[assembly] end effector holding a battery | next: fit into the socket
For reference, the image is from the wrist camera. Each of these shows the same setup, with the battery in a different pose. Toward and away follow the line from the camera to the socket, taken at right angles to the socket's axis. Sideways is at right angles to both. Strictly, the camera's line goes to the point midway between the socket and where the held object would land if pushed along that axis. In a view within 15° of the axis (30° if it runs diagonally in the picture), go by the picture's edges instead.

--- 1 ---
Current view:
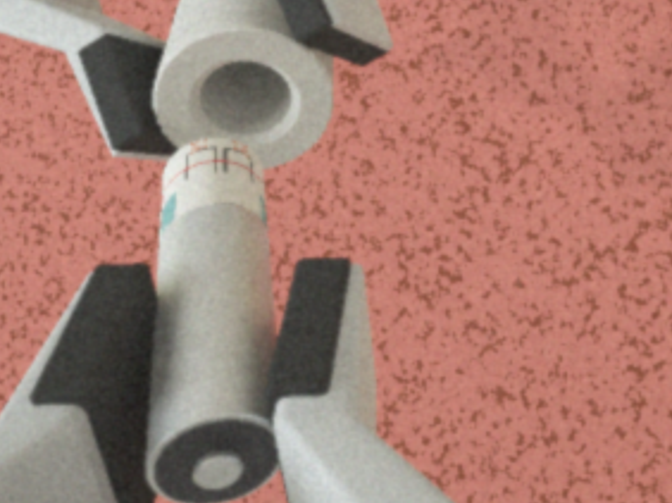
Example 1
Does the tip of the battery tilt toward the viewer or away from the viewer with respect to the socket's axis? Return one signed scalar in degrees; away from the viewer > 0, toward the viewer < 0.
2
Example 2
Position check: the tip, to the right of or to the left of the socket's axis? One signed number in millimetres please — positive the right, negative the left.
-3.1

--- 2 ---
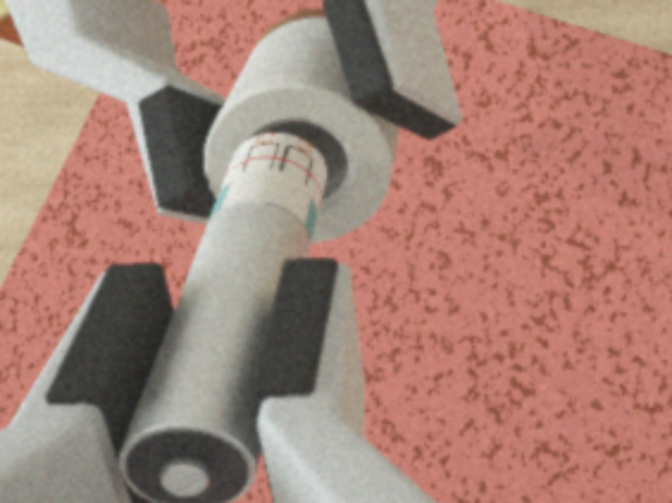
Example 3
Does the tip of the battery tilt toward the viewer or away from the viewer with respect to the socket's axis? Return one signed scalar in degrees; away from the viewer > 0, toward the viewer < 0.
-6
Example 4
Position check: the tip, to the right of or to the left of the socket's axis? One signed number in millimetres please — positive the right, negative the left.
-2.6

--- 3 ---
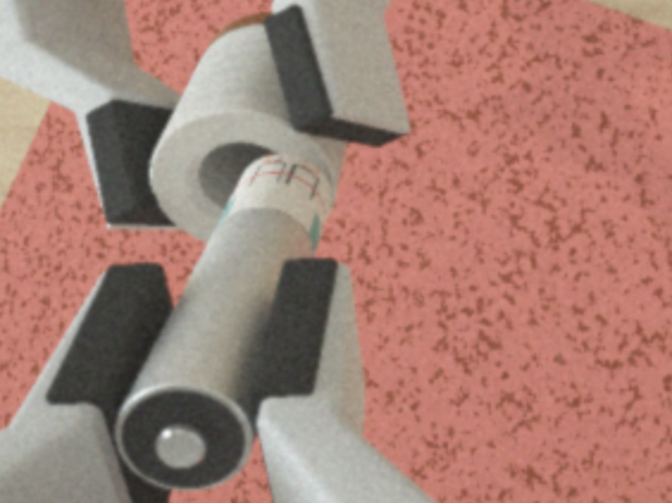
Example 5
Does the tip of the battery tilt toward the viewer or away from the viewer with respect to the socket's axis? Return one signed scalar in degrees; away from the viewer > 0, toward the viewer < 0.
9
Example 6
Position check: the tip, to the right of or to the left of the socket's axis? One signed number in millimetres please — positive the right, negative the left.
6.5

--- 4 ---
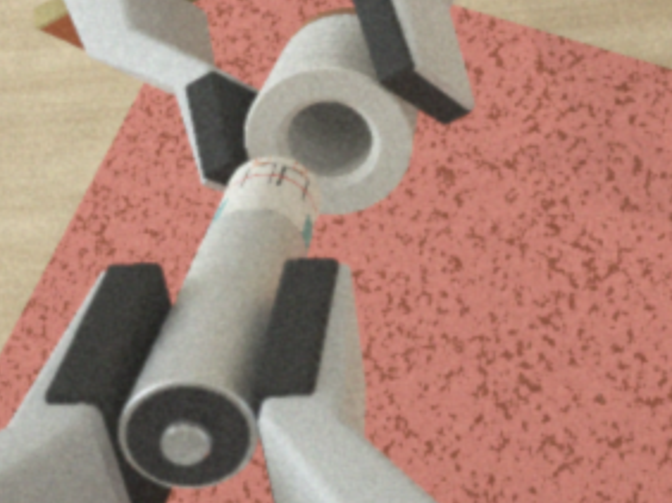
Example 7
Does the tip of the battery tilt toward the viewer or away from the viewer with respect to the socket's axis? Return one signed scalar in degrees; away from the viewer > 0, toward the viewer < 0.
2
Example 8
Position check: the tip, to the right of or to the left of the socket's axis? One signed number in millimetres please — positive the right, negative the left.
-5.0

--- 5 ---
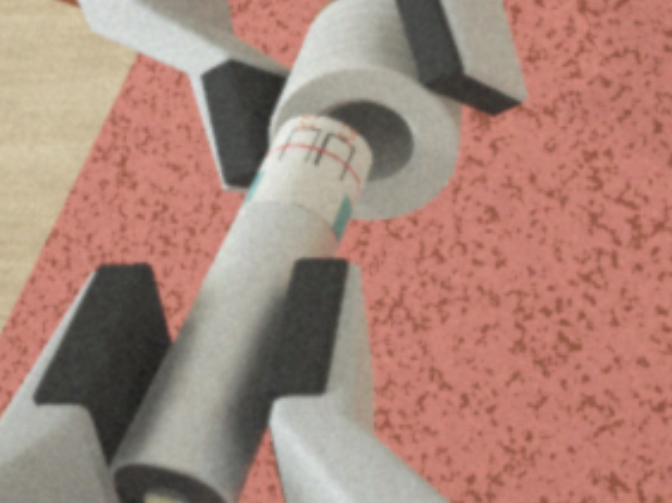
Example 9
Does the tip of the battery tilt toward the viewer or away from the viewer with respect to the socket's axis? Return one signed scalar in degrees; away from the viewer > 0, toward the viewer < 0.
-16
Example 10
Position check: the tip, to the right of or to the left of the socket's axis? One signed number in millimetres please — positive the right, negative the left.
-5.5

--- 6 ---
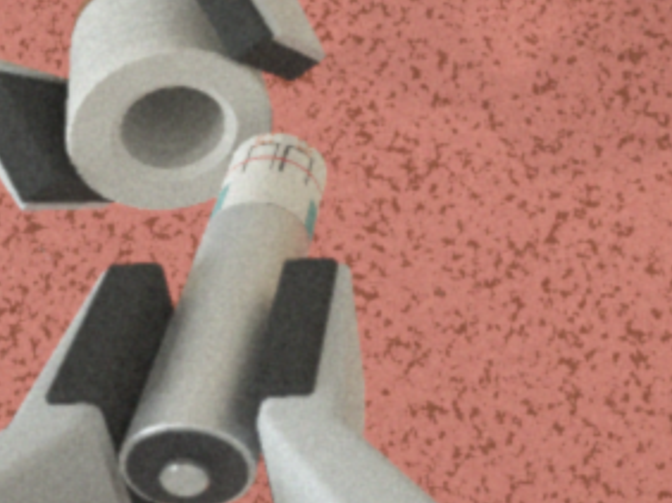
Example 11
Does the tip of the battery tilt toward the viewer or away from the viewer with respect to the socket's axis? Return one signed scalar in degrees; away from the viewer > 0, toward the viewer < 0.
1
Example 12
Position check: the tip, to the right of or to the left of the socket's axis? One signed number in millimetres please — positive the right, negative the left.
13.7

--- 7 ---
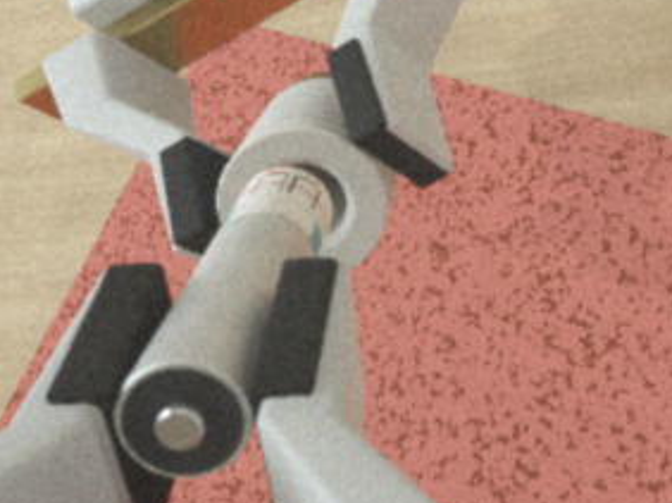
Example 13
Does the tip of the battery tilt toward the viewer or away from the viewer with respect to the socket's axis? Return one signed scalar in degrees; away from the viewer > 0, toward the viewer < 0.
0
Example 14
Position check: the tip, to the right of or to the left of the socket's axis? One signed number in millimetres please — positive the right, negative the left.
-2.1
